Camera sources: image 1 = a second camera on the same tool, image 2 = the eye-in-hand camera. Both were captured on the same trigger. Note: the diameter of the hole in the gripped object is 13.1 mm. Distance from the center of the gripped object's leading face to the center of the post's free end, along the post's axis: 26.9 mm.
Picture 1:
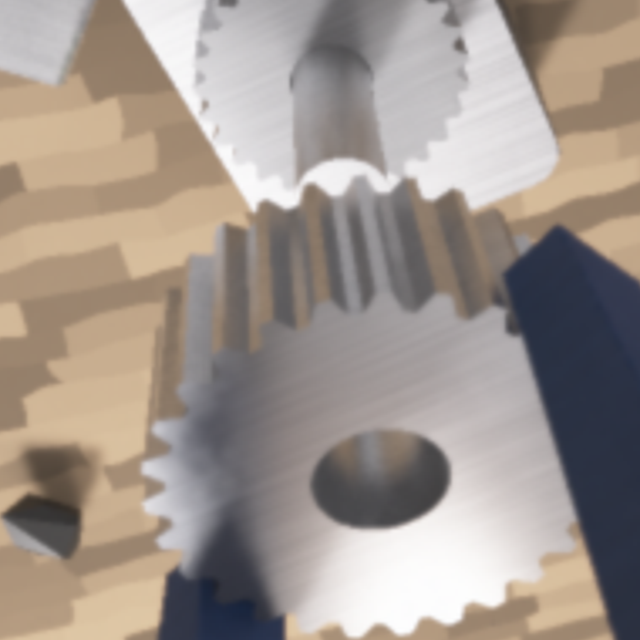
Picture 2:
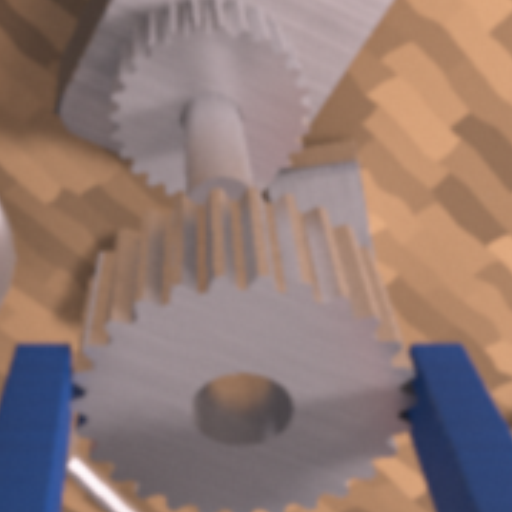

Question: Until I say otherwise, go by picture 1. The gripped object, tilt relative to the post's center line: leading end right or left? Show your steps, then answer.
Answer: Leading end at (359, 346)
10 mm back along its center line: (370, 415)
If it were straight, that would be at (367, 417)
The difference has a component of 4.0 px right
At about 10.09 px/mm, that's 4.0 / 10.09 = 0.4 mm
Its back end leans asin(0.4 / 10) = 2° that way, so its leading end points left
Answer: left
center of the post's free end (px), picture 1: (343, 199)
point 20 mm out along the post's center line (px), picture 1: (353, 302)
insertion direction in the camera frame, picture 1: [-0.02, -0.47, 0.88]
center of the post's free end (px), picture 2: (221, 205)
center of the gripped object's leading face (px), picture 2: (234, 311)
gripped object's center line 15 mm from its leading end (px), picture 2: (240, 391)
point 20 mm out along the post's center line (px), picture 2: (230, 281)
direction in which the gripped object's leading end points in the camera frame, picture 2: [0.01, -0.45, 0.89]
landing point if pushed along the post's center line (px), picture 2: (221, 204)
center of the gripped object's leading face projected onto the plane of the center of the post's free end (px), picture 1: (344, 201)
